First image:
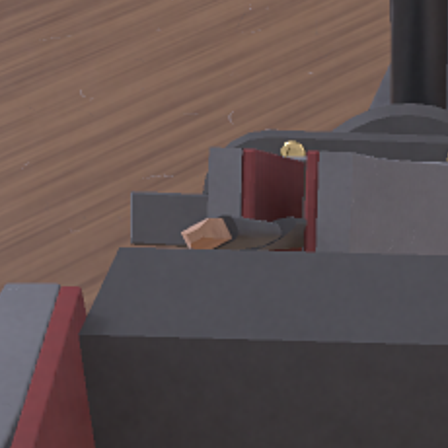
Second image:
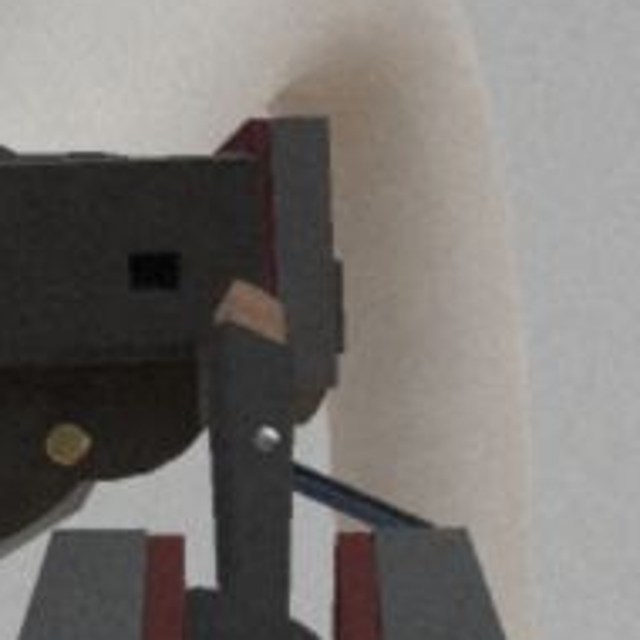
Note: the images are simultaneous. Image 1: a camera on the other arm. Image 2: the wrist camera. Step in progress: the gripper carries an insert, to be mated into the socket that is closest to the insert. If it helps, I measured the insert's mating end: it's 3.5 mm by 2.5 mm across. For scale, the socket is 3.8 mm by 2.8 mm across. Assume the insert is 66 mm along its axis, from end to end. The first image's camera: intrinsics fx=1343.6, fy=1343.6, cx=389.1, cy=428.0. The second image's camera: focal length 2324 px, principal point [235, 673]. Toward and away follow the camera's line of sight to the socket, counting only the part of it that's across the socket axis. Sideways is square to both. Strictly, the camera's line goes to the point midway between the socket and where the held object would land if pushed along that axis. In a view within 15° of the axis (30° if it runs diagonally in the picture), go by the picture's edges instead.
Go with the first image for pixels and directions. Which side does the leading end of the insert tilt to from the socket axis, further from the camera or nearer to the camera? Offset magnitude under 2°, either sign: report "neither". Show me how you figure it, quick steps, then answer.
Leading end at [195, 235]
50 mm back along its center line: [290, 234]
If it were straight, that would be at [255, 74]
The difference has a component of 122.3 px further from the camera
At about 6.6 px/mm, that's 122.3 / 6.6 = 18.5 mm
Its back end leans asin(18.5 / 50) = 22° that way, so its leading end points nearer to the camera
So: Nearer
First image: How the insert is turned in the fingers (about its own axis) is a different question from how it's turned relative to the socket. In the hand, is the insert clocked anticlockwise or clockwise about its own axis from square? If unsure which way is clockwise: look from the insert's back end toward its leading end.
Clockwise
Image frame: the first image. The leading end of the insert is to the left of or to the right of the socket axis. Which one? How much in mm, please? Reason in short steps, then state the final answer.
Leading end at [195, 235], socket at [213, 325]
Gap along the axis ≈ 19.3 mm
Pushed straight in, it lands at [161, 325]
Its miss has a component of 49.5 px to the left
Scale that way ≈ 10.71 px/mm
Offset = 49.5 / 10.71 = 4.6 mm
So: Left, 4.6 mm
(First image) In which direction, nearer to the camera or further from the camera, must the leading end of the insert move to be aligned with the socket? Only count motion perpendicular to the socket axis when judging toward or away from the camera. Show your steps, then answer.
Leading end at [195, 235], socket at [213, 325]
Gap along the axis ≈ 19.3 mm
Pushed straight in, it lands at [161, 325]
Its miss has a component of 17.5 px further from the camera
Scale that way ≈ 8.99 px/mm
Offset = 17.5 / 8.99 = 1.9 mm
So: Nearer
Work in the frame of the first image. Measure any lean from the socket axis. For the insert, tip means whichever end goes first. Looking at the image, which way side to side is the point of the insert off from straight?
Left
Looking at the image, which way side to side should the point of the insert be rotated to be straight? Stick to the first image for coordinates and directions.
Right
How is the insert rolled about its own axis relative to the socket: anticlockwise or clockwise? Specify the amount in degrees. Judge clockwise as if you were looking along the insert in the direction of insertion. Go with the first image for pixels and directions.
Clockwise, 29°
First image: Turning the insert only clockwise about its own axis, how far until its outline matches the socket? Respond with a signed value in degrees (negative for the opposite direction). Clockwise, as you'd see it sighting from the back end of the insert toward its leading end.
-29
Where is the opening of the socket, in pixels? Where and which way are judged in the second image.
[154, 272]
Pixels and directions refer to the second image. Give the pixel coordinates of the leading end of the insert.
[249, 292]
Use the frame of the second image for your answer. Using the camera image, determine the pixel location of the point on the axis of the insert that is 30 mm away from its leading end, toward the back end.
[253, 566]
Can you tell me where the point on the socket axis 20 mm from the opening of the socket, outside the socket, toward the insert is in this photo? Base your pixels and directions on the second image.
[173, 292]
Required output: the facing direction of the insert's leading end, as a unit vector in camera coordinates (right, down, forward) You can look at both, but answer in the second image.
[0.00, -0.63, 0.78]
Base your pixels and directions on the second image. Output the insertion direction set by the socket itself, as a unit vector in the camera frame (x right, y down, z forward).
[-0.09, -0.23, 0.97]
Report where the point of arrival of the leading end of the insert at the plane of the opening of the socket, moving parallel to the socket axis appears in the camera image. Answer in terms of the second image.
[223, 273]
